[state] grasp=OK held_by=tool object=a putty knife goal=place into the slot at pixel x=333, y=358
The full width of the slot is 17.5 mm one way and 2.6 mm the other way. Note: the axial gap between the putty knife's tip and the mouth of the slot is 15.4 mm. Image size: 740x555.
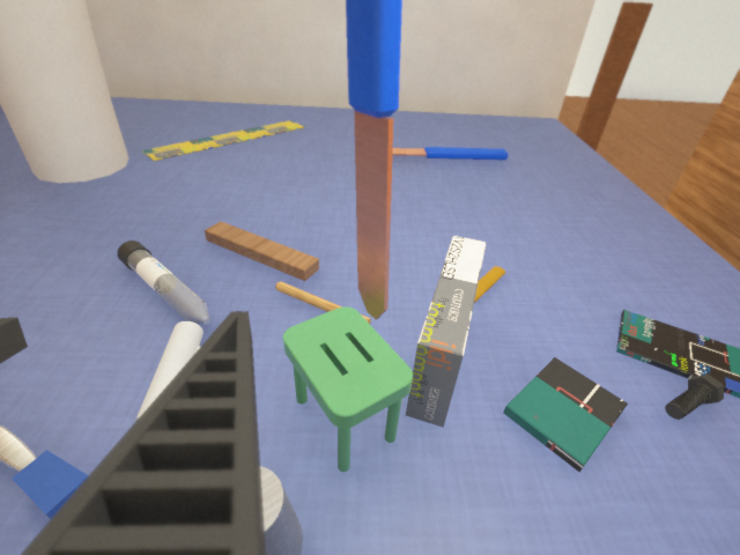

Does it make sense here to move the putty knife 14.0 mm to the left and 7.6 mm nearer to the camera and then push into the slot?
Not yet. Swing the putty knife's back end 3° to the right and 4° nearer to the camera, pivoting on its leading end. Then make that move, and guide it straight in.

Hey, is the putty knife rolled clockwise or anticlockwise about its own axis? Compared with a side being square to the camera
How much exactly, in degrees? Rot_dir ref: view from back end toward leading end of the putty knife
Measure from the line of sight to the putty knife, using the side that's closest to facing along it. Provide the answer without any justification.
anticlockwise, 35°

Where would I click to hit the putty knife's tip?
[372, 315]

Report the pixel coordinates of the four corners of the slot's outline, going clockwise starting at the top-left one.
[319, 345], [325, 342], [348, 372], [342, 375]

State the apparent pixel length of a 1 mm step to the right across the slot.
2.7

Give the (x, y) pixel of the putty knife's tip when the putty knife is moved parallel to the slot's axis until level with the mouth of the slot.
[370, 344]
